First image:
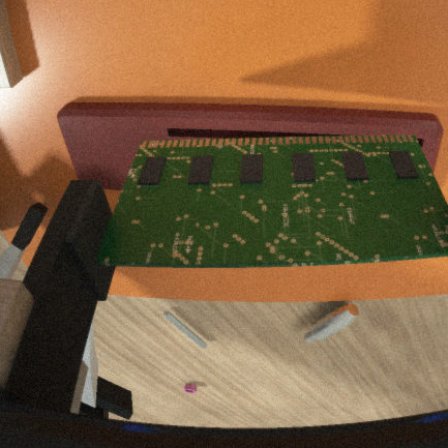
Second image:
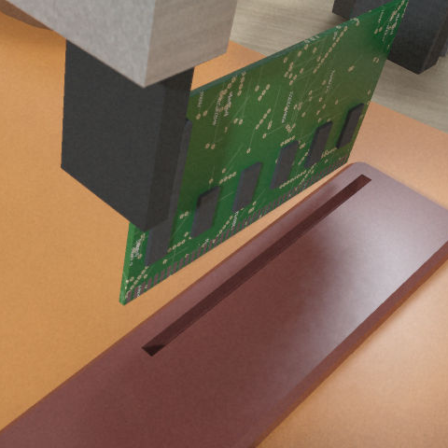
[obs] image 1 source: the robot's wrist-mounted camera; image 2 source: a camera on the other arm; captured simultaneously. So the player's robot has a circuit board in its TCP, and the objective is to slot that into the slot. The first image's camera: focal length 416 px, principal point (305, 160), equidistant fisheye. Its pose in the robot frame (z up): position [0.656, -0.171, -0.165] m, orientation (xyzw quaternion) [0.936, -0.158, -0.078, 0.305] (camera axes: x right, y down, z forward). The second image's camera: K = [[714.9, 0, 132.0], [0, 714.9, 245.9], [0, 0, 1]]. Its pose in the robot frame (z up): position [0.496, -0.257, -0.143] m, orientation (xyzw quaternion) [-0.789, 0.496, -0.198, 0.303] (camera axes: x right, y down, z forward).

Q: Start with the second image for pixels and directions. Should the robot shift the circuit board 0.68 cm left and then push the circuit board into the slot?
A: Not yet. That move goes the wrong way. Swing the circuit board's rear end 4 deg left and 5 deg closer to the camera, pivoting on its leading end. Move the circuit board 0.68 cm right. Then slide it straight in.
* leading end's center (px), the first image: (278, 138)
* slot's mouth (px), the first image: (293, 136)
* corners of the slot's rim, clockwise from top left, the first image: (167, 128), (423, 138), (421, 147), (169, 136)
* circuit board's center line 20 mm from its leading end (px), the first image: (279, 181)
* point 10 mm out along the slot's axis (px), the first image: (291, 154)
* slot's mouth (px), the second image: (269, 254)
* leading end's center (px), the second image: (247, 223)
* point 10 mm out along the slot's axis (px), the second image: (275, 227)
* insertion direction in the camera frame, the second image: [-0.01, 0.67, 0.74]
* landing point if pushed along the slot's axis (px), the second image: (242, 250)
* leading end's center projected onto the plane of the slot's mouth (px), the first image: (281, 122)
